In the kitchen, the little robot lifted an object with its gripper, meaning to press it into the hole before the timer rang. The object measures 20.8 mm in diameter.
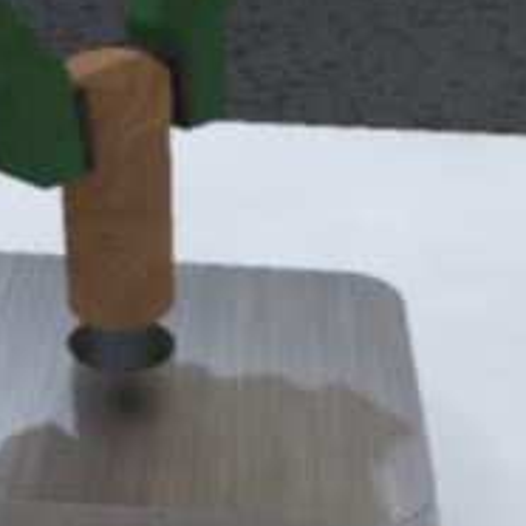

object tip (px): (121, 308)
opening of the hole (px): (121, 343)
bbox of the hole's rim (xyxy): [66, 315, 175, 373]
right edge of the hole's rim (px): (176, 344)
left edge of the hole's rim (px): (66, 342)
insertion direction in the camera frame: [-0.05, 0.89, 0.44]
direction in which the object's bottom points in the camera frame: [0.01, 0.87, 0.49]
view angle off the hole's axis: 58.3°
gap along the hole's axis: 10.5 mm
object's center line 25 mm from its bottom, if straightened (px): (124, 192)
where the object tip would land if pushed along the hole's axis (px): (120, 354)

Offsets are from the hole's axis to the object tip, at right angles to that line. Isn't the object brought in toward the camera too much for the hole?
Yes

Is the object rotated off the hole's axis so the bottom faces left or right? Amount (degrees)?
3.3° right

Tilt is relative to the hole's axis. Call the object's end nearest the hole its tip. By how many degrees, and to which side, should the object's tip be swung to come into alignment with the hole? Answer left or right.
3.3 degrees, left

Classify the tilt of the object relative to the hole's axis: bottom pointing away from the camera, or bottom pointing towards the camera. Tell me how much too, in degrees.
3.1° away
